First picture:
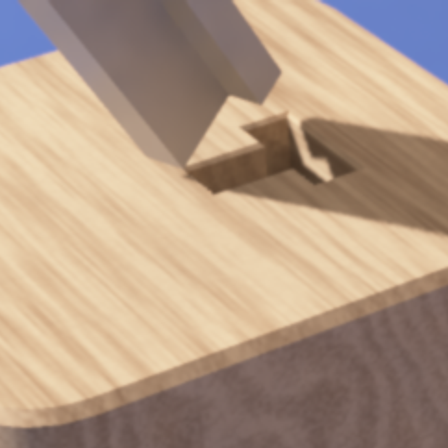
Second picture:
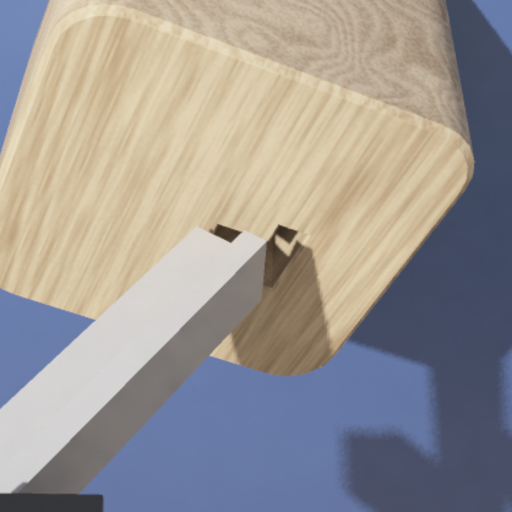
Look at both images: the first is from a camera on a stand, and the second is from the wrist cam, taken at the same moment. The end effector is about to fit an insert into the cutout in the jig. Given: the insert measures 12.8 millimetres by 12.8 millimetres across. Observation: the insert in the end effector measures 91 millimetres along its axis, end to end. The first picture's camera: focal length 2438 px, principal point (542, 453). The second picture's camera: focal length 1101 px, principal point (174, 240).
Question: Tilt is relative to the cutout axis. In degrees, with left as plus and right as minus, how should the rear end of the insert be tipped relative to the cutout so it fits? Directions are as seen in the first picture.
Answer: -21.4°

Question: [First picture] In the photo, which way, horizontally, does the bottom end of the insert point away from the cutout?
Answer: Right

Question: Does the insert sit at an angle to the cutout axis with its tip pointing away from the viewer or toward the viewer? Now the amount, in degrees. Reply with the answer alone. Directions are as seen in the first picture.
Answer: away, 23.9 degrees

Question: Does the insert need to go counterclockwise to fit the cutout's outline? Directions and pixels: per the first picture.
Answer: No

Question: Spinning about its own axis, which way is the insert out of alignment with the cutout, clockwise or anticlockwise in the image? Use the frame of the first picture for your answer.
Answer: It's out anticlockwise.
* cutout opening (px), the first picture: (262, 159)
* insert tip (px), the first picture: (198, 109)
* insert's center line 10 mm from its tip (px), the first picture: (152, 49)
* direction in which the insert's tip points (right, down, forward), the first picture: [0.31, 0.44, 0.84]
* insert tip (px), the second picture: (229, 254)
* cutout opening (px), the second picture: (251, 251)
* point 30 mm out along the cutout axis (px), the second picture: (244, 398)
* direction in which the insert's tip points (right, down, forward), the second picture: [0.59, -0.55, 0.59]
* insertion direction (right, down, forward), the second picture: [0.08, -0.69, 0.72]
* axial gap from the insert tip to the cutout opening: 5.7 mm
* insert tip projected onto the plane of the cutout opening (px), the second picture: (231, 229)
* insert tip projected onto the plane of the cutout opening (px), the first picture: (203, 161)
